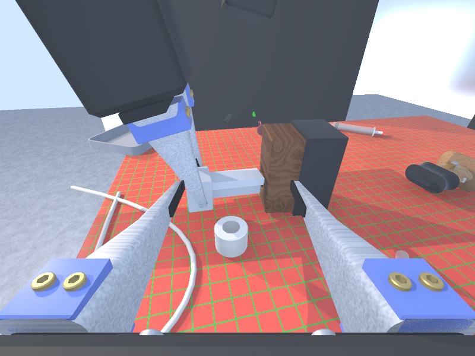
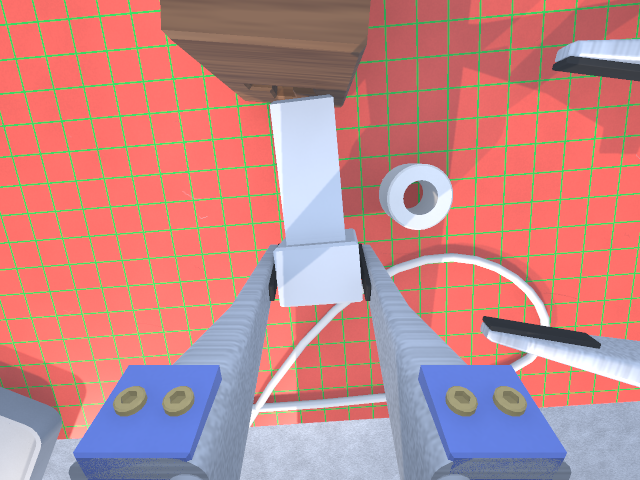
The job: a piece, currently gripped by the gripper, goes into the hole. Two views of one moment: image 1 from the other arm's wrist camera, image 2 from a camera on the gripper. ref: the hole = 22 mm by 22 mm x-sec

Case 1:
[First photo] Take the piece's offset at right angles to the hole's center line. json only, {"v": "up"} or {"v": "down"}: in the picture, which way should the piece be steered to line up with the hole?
{"v": "up"}

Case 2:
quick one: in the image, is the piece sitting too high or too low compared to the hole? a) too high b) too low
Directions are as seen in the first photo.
b

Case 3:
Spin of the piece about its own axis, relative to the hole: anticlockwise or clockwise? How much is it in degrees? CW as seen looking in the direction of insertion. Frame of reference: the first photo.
Anticlockwise, 3°

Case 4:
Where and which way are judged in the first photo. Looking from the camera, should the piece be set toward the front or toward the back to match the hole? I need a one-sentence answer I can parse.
It should be set toward the back.

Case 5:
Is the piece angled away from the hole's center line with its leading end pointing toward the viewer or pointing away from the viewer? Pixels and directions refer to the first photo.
Away

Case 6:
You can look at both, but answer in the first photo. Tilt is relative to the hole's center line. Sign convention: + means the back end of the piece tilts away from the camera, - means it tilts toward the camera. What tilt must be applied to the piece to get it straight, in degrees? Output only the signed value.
+9

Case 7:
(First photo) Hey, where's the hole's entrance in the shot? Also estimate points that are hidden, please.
(262, 180)

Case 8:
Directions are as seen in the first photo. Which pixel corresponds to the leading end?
(260, 182)

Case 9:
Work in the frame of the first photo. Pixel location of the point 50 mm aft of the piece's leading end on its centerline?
(209, 187)

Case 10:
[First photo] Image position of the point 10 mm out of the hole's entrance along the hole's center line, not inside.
(252, 180)

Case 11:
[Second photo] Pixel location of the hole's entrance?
(283, 93)

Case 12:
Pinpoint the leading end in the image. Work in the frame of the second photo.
(304, 103)

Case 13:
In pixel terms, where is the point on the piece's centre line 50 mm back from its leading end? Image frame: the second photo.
(318, 239)

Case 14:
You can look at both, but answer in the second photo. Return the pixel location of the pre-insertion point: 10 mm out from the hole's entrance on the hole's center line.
(282, 122)

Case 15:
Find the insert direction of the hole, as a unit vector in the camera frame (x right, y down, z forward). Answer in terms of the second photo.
[0.07, -0.97, -0.22]

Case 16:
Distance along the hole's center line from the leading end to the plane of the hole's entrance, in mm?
3.5 mm

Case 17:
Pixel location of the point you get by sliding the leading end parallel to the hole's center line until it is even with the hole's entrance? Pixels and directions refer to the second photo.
(304, 93)

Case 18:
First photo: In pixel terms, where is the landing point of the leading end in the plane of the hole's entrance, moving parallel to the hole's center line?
(264, 182)

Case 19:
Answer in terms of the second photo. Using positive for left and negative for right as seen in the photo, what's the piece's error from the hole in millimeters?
-7.7 mm

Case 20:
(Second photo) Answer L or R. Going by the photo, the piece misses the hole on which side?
R
